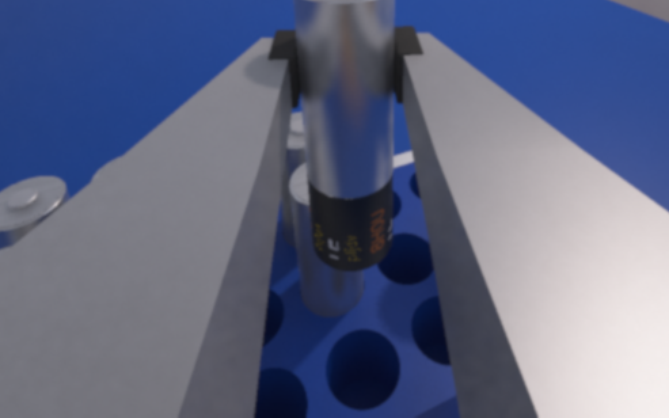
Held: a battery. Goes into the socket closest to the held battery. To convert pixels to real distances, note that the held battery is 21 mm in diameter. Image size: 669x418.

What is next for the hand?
Shift the battery 1.2 mm right and 5.5 mm toward the camera. Then push it straight in.
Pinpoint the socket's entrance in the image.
(363, 366)
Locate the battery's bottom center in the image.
(352, 236)
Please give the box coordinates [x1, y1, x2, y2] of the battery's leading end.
[312, 206, 392, 272]
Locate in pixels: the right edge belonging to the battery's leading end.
(392, 234)
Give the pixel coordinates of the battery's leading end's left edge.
(312, 239)
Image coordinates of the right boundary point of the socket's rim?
(400, 363)
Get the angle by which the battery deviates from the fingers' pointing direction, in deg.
90.1 deg
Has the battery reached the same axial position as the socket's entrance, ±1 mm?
No
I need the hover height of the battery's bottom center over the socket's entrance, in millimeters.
44.1 mm
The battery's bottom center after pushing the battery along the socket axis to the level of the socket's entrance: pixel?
(358, 347)
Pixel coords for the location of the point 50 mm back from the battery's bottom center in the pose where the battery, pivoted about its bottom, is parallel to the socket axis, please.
(344, 69)
